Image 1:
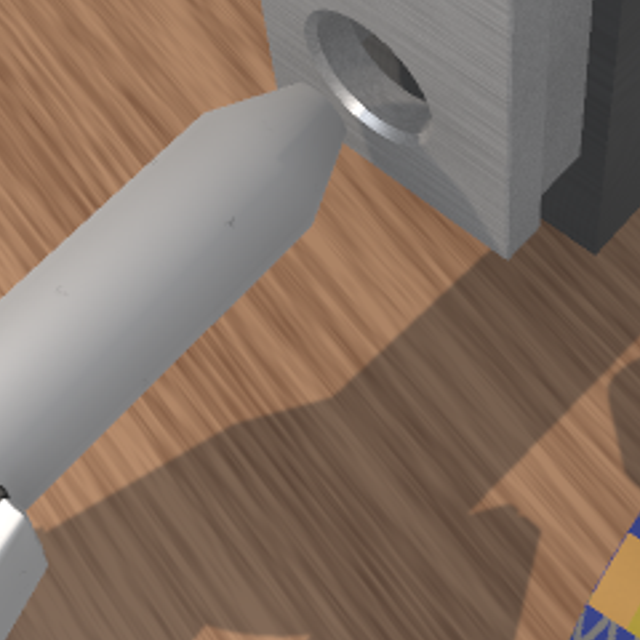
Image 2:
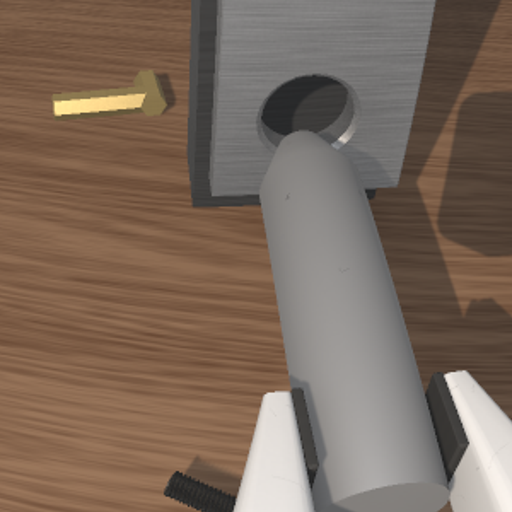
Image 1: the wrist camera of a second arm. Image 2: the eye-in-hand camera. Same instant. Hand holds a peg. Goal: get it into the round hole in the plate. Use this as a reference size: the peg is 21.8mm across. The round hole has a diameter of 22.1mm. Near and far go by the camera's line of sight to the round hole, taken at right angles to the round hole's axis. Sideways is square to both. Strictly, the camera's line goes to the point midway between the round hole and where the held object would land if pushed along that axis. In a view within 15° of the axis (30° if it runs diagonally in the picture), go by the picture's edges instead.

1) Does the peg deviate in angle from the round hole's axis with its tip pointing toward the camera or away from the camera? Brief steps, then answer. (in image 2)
Tip at [300, 147]
50 mm back along its center line: [343, 330]
If it were straight, that would be at [348, 319]
The difference has a component of 9.1 px away from the camera
At about 3.28 px/mm, that's 9.1 / 3.28 = 2.8 mm
Its tail end leans asin(2.8 / 50) = 3° that way, so its tip points toward the camera
Answer: toward
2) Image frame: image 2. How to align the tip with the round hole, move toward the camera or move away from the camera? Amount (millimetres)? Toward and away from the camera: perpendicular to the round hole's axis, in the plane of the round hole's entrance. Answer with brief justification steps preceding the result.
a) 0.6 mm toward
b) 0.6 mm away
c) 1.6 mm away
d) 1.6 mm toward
Image 2: tip at [300, 147], round hole at [309, 118]
Image 1: tip at [320, 110], round hole at [367, 79]
Let g be the gap along the axis, d the offset away from image 2's camera, and s the offset to the right in image 2
s ≈ -3.9 mm
In image 2 it looks 5.5 mm out along the axis: 0.62 g + 0.79 d + 0.01 s = 5.5
In image 1 it looks 7.9 mm out along the axis: 0.91 g + 0.27 d - 0.31 s = 7.9
Solving: g = 6.9 mm, d = 1.6 mm
Answer: d
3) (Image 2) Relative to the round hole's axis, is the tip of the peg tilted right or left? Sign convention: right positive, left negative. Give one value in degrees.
2
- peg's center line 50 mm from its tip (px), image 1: [56, 361]
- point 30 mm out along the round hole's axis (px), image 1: [216, 217]
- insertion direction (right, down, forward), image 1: [0.65, -0.62, 0.45]
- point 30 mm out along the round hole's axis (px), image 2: [337, 206]
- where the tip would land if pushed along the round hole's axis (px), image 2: [294, 129]
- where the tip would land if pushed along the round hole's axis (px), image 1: [352, 80]
